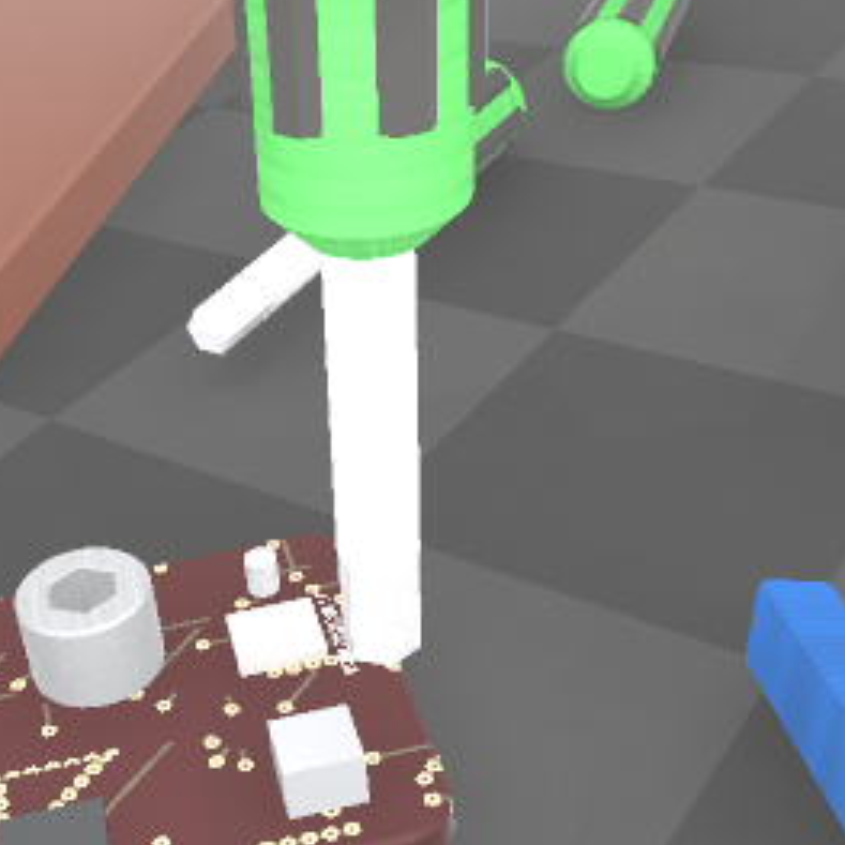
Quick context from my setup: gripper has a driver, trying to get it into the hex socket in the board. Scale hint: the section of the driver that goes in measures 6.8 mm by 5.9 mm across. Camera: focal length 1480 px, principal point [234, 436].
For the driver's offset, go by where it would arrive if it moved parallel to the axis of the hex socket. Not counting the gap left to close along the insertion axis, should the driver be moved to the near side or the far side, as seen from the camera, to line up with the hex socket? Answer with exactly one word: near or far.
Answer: far
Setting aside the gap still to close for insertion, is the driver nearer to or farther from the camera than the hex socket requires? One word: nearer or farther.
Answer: nearer
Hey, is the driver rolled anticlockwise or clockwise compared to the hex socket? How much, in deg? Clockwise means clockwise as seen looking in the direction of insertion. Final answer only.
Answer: Anticlockwise, 2°
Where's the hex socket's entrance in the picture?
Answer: [81, 588]
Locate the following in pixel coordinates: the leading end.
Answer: [381, 644]
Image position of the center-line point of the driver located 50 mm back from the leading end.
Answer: [361, 70]
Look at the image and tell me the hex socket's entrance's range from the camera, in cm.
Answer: 14.1 cm
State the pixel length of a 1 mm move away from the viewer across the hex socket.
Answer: 6.6
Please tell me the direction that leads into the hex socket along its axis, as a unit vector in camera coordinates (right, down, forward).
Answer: [0.13, 0.83, 0.55]
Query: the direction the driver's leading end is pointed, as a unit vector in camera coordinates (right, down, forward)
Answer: [0.08, 0.85, 0.52]
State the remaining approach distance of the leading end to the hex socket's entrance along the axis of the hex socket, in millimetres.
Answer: 1.2 mm
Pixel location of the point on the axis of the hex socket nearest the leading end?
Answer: [79, 578]
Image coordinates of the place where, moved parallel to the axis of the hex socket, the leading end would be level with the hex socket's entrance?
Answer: [382, 654]
